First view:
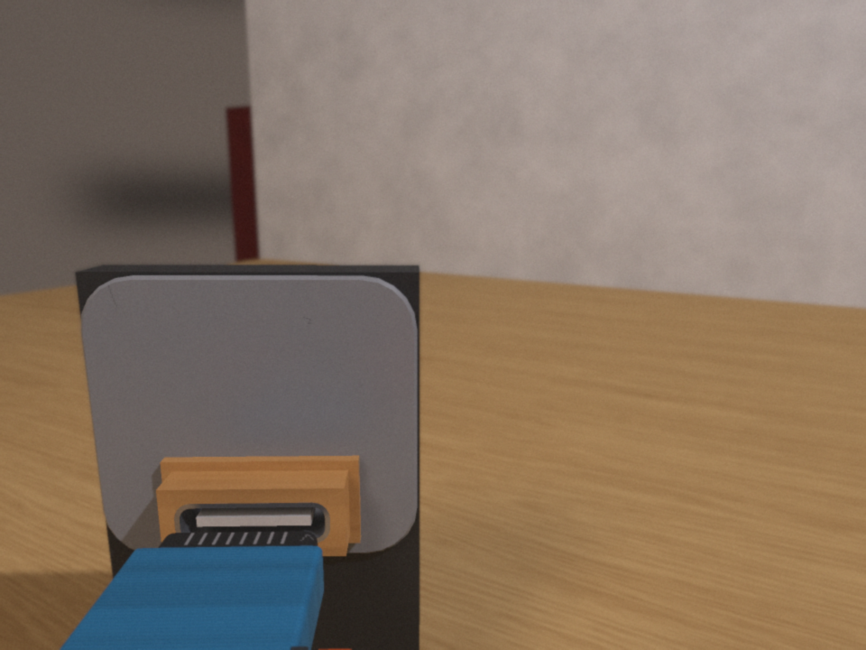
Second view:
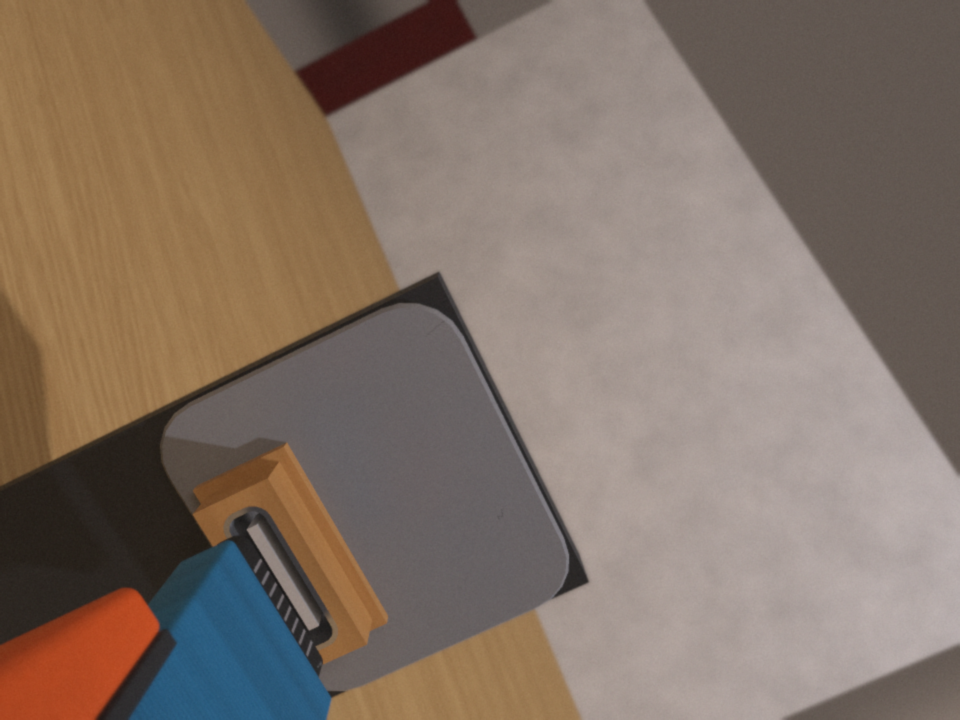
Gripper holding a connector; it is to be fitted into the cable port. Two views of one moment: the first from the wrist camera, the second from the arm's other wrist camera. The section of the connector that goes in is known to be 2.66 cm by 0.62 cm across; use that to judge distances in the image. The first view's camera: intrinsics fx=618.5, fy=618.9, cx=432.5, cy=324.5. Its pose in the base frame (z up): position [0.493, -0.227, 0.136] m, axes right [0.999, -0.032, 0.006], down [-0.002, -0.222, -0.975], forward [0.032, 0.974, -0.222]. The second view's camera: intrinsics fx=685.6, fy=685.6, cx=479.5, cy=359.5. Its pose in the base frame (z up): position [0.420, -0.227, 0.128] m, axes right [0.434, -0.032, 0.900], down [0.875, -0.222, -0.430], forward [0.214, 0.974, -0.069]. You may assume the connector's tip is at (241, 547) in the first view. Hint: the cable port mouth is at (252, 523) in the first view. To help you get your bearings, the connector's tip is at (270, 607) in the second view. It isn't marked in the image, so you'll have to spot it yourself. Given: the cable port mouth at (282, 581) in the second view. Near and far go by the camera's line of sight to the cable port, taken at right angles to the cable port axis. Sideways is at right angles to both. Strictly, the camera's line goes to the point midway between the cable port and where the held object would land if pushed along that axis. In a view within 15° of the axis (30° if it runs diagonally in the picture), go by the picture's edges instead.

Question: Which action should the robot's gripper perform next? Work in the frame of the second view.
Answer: It's lined up and straight, so push it straight in.
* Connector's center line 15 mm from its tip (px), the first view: (214, 604)
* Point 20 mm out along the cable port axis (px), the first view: (220, 592)
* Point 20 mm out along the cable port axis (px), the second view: (246, 657)
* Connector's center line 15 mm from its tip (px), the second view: (240, 670)
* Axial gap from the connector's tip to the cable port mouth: 7.7 mm
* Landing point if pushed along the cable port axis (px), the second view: (282, 581)
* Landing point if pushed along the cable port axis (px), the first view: (252, 523)

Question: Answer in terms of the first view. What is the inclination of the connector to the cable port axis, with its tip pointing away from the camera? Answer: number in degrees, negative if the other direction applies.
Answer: 0
